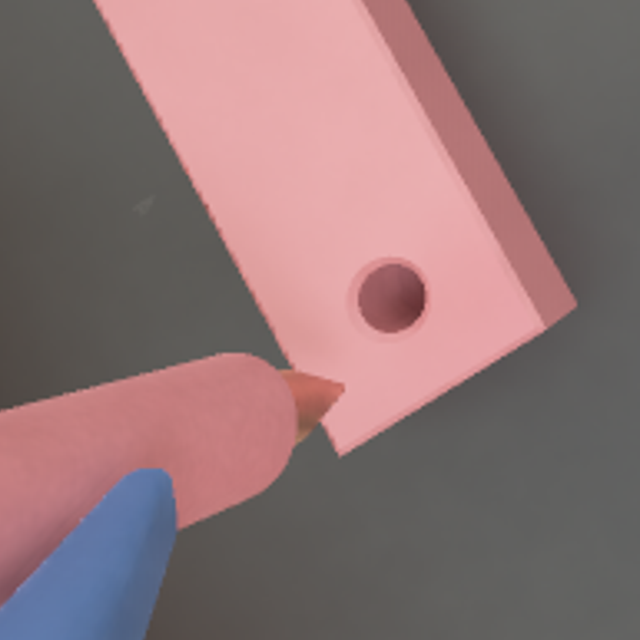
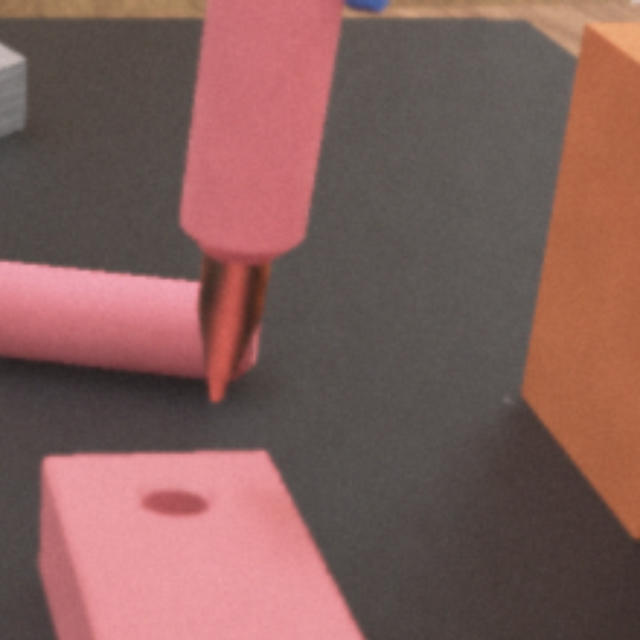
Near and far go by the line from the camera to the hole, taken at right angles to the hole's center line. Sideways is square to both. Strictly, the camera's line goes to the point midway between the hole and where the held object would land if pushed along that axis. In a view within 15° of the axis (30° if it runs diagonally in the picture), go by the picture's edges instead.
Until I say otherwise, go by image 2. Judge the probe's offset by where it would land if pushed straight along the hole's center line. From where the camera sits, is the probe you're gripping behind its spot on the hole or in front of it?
Behind
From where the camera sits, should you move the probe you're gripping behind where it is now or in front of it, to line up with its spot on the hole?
In front
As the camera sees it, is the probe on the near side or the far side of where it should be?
the far side
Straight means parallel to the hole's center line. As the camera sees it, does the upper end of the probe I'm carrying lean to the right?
Yes
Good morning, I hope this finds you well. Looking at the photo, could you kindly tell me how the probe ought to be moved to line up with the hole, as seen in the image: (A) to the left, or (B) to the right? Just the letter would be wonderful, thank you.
A
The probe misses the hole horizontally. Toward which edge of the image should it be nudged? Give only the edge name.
left
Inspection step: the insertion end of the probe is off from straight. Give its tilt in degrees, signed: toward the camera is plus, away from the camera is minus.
-6°
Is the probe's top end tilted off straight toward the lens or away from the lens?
Toward the lens, 6 degrees.
